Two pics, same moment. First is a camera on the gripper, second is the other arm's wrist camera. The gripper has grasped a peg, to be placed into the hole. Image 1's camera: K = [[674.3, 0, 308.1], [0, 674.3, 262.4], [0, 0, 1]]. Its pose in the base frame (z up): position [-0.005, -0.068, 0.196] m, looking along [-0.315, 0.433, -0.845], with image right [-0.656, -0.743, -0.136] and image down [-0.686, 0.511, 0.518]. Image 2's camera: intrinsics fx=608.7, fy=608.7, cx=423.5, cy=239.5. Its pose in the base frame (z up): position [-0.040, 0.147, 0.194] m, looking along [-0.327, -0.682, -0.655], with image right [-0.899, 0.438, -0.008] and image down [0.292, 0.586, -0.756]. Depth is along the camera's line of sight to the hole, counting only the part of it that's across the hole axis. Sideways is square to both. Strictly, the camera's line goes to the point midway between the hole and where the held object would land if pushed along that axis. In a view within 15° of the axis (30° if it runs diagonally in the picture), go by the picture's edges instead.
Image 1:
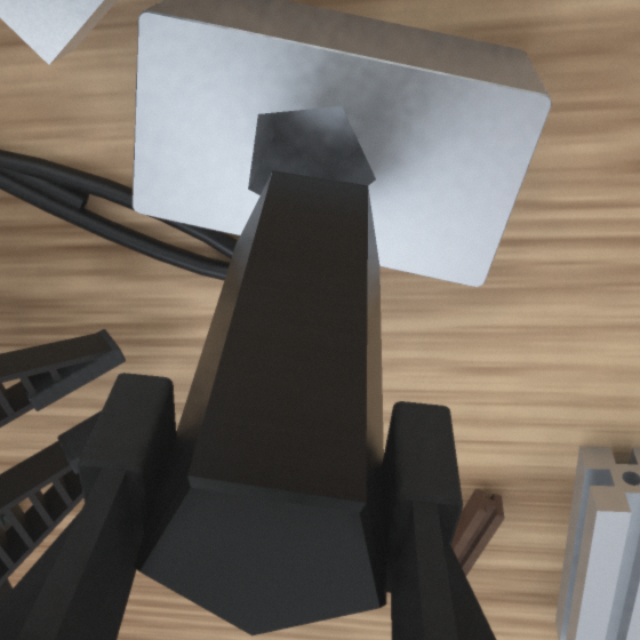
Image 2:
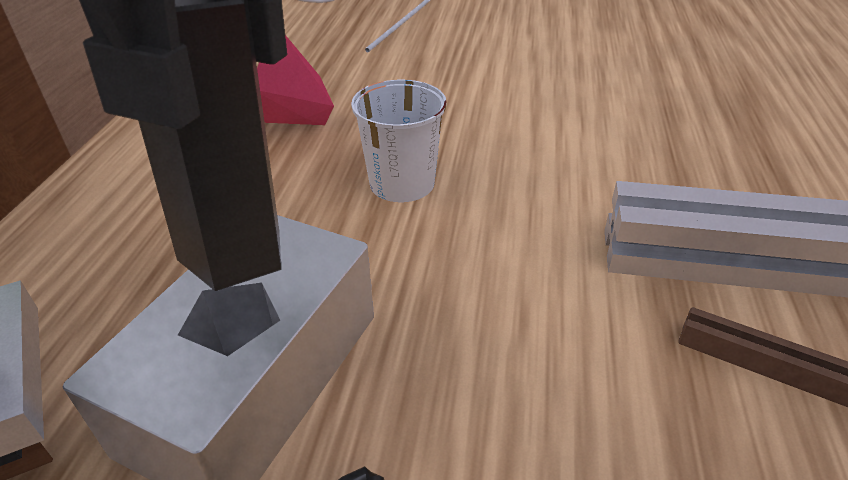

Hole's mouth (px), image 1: (307, 164)
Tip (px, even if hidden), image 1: (311, 232)
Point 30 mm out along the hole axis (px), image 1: (288, 220)
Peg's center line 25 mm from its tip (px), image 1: (302, 298)
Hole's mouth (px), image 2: (230, 315)
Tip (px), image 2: (235, 255)
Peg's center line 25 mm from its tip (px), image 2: (222, 189)
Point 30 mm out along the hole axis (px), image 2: (209, 249)
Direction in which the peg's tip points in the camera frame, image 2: [-0.04, 0.79, 0.62]
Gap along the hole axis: 25 mm
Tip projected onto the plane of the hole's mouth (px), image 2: (250, 309)
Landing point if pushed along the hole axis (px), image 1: (324, 185)
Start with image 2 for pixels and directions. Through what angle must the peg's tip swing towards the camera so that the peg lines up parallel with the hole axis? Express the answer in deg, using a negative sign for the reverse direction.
-1
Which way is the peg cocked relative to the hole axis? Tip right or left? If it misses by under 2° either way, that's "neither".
Left
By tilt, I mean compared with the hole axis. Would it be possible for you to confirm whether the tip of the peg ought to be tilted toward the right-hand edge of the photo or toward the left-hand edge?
It ought to be tilted toward the right-hand edge.
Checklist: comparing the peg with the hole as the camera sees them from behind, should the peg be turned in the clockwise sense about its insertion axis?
No
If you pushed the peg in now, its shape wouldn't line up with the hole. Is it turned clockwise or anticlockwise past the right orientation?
It's turned clockwise past it.
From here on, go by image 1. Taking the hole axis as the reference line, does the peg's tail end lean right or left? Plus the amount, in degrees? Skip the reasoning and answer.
4° right
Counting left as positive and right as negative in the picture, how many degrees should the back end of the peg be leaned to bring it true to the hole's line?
4°
